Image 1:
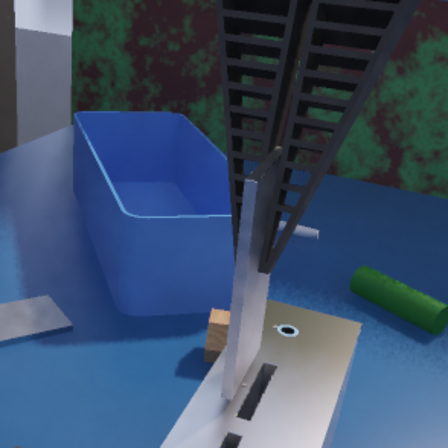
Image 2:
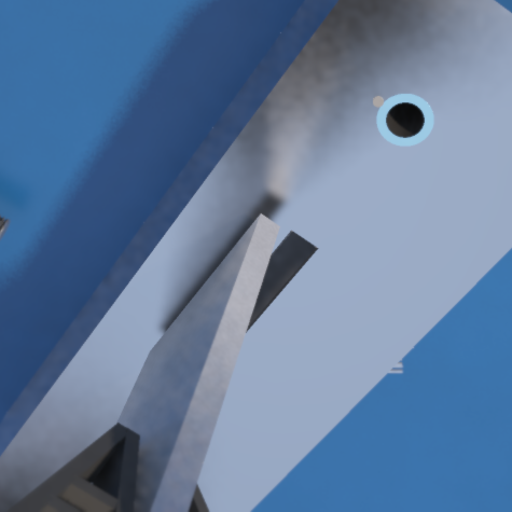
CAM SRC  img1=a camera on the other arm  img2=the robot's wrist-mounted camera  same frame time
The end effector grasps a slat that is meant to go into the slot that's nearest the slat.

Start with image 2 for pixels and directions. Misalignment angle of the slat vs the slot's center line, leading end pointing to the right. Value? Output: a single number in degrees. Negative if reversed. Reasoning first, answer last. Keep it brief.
Leading end at (211, 291)
50 mm back along its center line: (140, 468)
If it were straight, that would be at (150, 467)
The difference has a component of 9.1 px to the left
At about 6.45 px/mm, that's 9.1 / 6.45 = 1.4 mm
Its tail end leans asin(1.4 / 50) = 2° that way, so its leading end points to the right
So: 2

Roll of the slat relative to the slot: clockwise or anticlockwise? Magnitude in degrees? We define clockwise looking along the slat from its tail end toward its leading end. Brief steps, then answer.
Across its leading end, its midline runs from (202, 285) to (221, 297)
Matched to the slot, that would run from (202, 285) to (221, 297)
So it's rolled about 0°
So: 0°

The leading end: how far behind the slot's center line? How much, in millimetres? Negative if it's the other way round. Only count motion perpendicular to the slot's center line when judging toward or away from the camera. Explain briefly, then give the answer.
Image 2: leading end at (211, 291), slot at (243, 312)
Image 1: leading end at (241, 371), slot at (257, 389)
Let g be the gap along the axis, d the offset away from image 2's camera, and s the offset to the right in image 2
s ≈ -7.4 mm
In image 2 it looks -2.3 mm out along the axis: 0.58 g + 0.81 d + 0.03 s = -2.3
In image 1 it looks 6.3 mm out along the axis: 0.82 g - 0.57 d + 0.08 s = 6.3
Solving: g = 4.4 mm, d = -5.7 mm
So: -5.7

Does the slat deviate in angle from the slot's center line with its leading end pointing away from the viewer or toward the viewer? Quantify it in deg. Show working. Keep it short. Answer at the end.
If it were straight, the slat would be seen about 35° from end-on
It's seen about 36° from end-on
Its tail end leans 36 - 35 = 1° away from the viewer, so its leading end points toward the viewer
So: 1° toward
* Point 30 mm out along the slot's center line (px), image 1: (268, 329)
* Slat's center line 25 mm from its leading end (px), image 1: (247, 322)
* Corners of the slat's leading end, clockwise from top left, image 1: (250, 345), (260, 347), (231, 400), (220, 397)
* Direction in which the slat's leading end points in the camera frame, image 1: [-0.04, 0.87, 0.49]
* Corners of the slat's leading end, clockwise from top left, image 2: (261, 212), (280, 226), (167, 362), (149, 351)
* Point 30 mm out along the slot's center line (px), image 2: (216, 406)
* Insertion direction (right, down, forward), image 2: [0.14, -0.45, 0.88]
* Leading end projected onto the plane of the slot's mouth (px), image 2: (215, 280)
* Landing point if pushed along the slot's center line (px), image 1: (240, 379)

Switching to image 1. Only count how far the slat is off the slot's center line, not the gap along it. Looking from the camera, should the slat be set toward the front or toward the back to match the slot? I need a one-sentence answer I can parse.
It should be set toward the front.
